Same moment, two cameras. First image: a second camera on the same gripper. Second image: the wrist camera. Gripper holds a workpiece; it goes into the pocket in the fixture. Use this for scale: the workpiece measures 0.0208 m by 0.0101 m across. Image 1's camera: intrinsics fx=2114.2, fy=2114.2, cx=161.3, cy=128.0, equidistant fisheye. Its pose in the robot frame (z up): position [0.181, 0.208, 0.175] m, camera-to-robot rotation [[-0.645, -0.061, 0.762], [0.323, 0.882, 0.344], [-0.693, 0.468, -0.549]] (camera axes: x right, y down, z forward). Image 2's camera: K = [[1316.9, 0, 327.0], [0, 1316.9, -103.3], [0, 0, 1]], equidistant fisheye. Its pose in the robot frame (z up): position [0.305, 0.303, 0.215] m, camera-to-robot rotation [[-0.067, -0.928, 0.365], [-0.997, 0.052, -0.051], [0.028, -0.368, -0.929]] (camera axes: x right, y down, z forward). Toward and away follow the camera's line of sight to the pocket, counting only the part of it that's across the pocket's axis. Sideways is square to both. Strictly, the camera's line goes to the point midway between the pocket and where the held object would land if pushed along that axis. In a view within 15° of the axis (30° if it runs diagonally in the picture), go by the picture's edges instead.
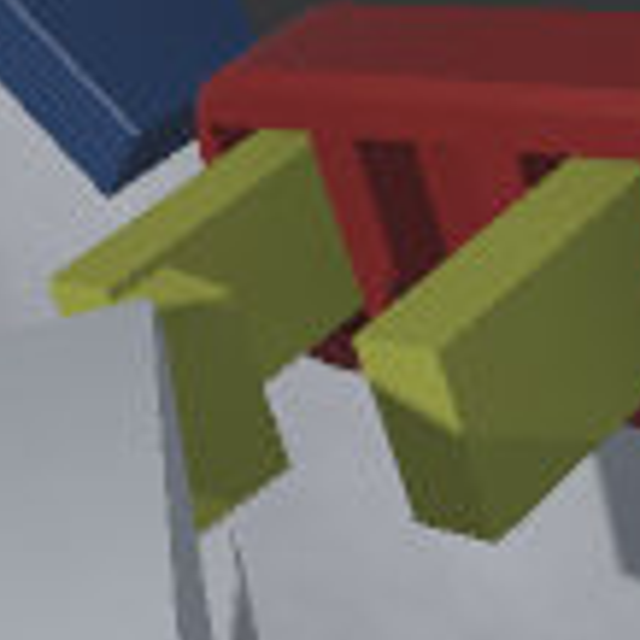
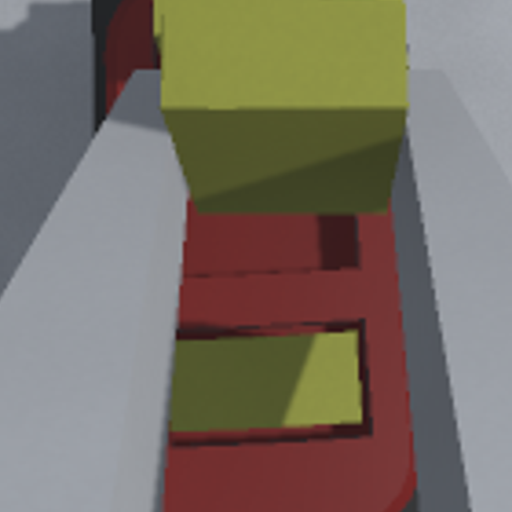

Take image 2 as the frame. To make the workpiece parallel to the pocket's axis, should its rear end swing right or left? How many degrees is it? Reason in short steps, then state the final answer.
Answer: Leading end at (292, 170)
30 mm back along its center line: (286, 81)
If it were straight, that would be at (293, 114)
The difference has a component of 7.4 px left
At about 11.16 px/mm, that's 7.4 / 11.16 = 0.7 mm
Its rear end leans asin(0.7 / 30) = 1° that way, so its leading end points right
Final answer: 1° right
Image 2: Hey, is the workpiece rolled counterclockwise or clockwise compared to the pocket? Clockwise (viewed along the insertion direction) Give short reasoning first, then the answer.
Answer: Across its leading end, its midline runs from (199, 170) to (385, 169)
Matched to the pocket, that would run from (199, 175) to (385, 164)
So it's rolled about 3° clockwise
Final answer: Clockwise
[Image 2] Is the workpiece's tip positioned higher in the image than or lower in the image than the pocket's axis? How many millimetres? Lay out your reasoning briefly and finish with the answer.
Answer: Leading end at (292, 170), pocket at (257, 215)
Gap along the axis ≈ 30.2 mm
Pushed straight in, it lands at (291, 208)
Its miss has a component of 7.7 px up in the image
Scale that way ≈ 7.36 px/mm
Offset = 7.7 / 7.36 = 1.0 mm
Final answer: 1.0 mm higher
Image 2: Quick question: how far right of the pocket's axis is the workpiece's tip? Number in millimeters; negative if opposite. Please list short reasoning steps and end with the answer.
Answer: Leading end at (292, 170), pocket at (257, 215)
Gap along the axis ≈ 30.2 mm
Pushed straight in, it lands at (291, 208)
Its miss has a component of 34.2 px right
Scale that way ≈ 7.5 px/mm
Offset = 34.2 / 7.5 = 4.6 mm
Final answer: 4.6
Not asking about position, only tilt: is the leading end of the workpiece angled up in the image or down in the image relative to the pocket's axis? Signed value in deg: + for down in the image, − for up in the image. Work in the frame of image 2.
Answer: 6
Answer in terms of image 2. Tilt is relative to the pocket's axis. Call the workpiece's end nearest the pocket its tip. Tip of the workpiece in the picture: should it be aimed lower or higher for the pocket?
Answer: higher
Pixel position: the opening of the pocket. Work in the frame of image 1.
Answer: (441, 252)
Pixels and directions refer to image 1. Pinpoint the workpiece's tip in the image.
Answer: (229, 367)
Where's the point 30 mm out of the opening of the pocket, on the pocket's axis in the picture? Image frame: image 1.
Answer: (250, 407)
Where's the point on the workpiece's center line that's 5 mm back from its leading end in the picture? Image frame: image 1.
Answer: (190, 394)
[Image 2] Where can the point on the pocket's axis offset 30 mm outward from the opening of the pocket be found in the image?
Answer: (251, 179)
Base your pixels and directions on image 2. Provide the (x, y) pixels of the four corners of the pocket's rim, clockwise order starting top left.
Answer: (156, 162), (352, 152), (361, 268), (160, 279)
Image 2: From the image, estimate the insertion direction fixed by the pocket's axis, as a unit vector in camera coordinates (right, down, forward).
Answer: [-0.03, 0.37, 0.93]
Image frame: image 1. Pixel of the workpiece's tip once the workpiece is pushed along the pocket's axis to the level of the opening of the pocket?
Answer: (424, 213)
